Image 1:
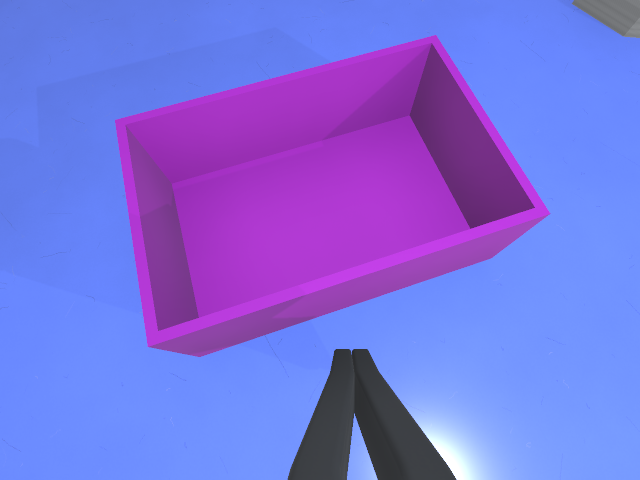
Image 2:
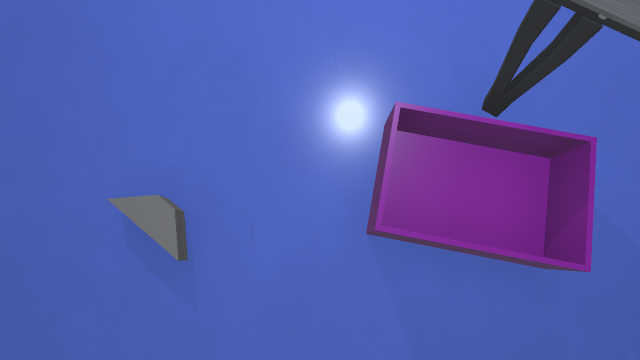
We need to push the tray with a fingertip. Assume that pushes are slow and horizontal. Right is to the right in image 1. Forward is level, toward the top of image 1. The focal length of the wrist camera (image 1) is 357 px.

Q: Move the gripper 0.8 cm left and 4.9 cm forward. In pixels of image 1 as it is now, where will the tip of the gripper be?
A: [330, 259]

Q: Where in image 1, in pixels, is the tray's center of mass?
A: [319, 201]

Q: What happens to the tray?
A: It slides along with almost no turn.

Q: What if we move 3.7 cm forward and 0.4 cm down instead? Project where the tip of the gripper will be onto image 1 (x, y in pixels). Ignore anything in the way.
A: [348, 286]

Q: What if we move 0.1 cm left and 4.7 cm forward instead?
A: [346, 262]

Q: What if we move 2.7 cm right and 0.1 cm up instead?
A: [416, 370]

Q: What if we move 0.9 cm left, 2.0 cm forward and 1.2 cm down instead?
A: [330, 326]

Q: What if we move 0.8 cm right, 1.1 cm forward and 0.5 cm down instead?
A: [368, 344]
